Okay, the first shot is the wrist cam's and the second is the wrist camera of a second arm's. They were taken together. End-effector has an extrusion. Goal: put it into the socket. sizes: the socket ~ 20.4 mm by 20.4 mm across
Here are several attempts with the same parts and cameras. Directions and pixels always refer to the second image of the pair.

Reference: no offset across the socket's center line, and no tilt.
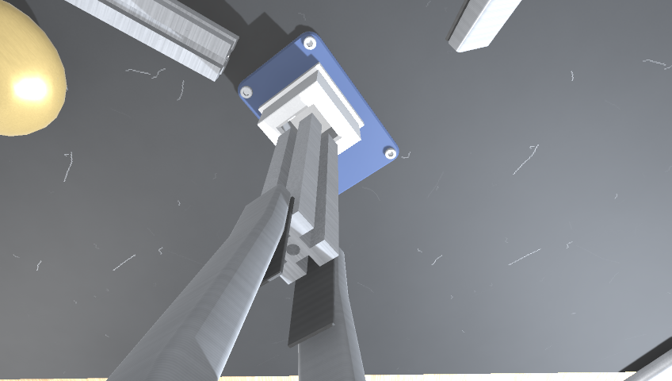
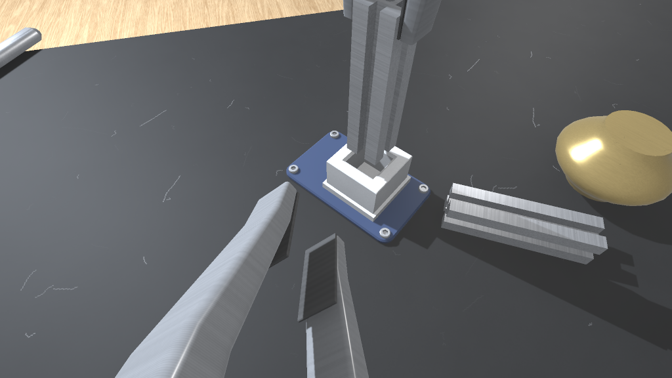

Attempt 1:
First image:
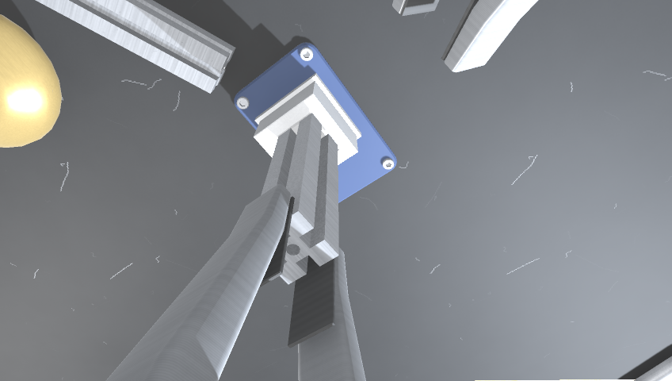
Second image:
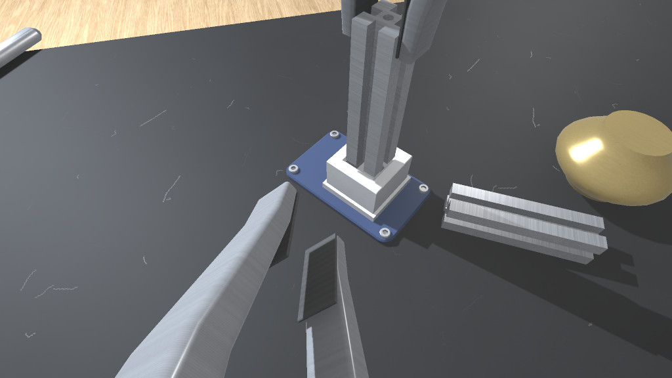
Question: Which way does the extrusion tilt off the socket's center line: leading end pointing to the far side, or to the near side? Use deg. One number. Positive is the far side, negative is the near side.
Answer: 0

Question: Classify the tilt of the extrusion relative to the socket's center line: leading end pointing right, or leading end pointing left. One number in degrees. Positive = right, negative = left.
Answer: 0
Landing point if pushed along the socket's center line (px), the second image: [369, 164]
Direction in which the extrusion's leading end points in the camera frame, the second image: [0.00, 0.58, 0.81]

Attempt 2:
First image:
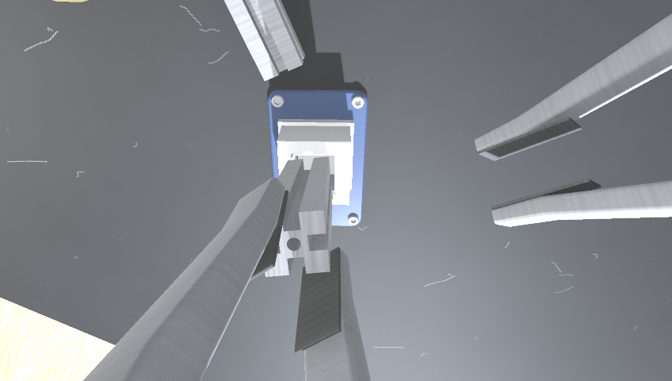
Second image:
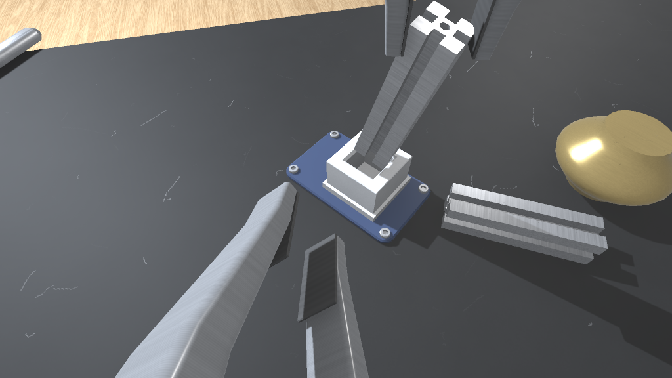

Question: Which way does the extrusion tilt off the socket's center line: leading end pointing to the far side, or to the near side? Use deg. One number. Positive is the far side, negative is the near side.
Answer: 7

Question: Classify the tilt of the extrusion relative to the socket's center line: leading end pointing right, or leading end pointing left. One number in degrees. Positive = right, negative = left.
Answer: -13

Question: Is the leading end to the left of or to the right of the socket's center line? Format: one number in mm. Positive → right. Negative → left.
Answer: 3.5
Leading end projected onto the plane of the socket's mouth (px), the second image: [375, 159]
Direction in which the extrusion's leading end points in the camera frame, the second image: [-0.20, 0.44, 0.87]
